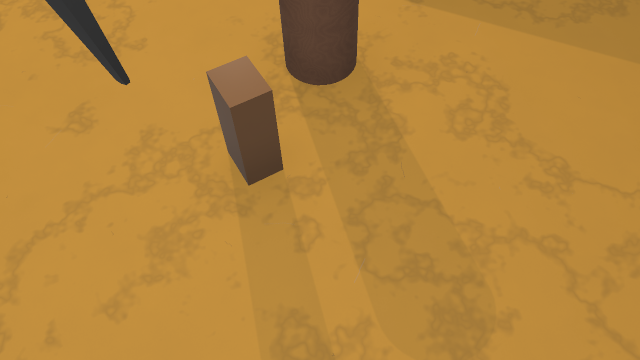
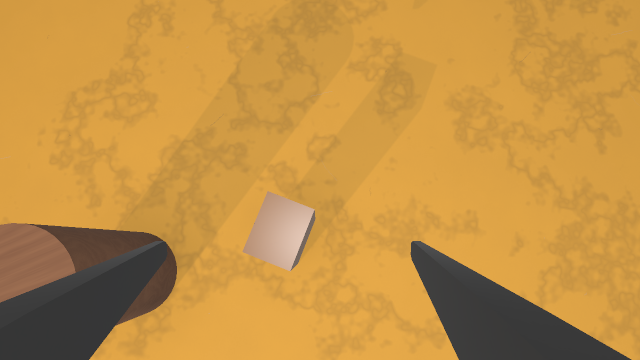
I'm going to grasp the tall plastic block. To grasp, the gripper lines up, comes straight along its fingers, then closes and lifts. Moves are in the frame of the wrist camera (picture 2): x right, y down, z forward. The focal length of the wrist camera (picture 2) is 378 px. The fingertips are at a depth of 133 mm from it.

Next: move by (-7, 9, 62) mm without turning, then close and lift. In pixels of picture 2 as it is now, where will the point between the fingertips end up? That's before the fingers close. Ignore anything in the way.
(284, 244)

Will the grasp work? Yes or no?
Yes

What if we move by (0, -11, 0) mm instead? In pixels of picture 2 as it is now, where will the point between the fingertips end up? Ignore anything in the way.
(289, 217)

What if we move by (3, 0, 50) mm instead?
(304, 229)

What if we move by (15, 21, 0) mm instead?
(330, 308)

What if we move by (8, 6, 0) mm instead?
(311, 266)

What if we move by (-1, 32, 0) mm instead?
(287, 338)

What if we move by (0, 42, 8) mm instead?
(290, 358)

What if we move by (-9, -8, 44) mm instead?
(278, 214)
